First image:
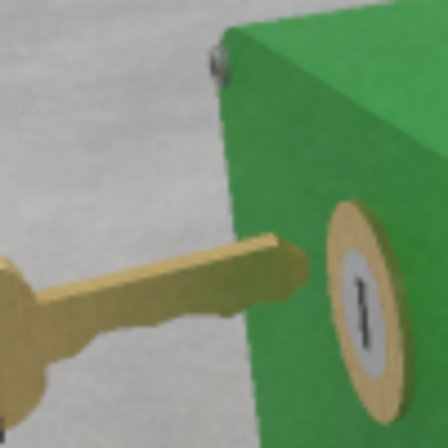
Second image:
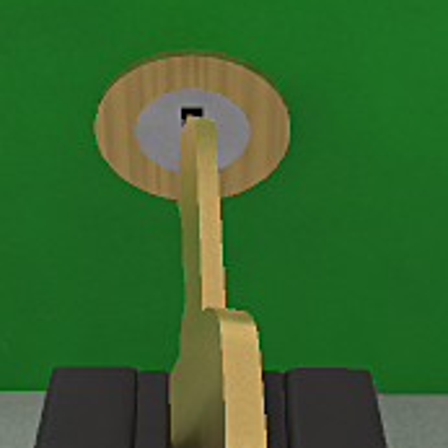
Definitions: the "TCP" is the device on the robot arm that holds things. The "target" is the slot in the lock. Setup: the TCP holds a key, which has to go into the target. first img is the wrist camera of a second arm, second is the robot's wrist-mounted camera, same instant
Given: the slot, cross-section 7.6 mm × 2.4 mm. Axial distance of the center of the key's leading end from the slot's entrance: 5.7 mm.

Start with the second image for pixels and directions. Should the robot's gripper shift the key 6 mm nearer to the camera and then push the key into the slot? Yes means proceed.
No. That move goes the wrong way. Swing the key's rear end 2° to the left and 3° nearer to the camera, pivoting on its tip. Twist it 17° anticlockwise, as seen from its rear end. Move the key 6 mm further from the camera. Then slide it straight in.
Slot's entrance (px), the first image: (363, 313)
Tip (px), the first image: (305, 263)
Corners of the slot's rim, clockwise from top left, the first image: (356, 274), (364, 280), (371, 352), (363, 345)
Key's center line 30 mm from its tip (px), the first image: (16, 335)
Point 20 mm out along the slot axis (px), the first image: (174, 350)
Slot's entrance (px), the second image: (192, 132)
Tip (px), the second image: (194, 123)
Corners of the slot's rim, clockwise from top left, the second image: (181, 107), (202, 107), (202, 156), (182, 155)
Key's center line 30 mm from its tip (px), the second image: (203, 368)
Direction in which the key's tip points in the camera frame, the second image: [-0.03, -0.62, 0.79]
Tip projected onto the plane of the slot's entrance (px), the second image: (195, 89)
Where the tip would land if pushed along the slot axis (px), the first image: (359, 253)

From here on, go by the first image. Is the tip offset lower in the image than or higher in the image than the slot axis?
Higher

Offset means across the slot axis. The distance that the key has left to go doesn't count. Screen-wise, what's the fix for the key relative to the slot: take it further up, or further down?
Take it further down on the screen.
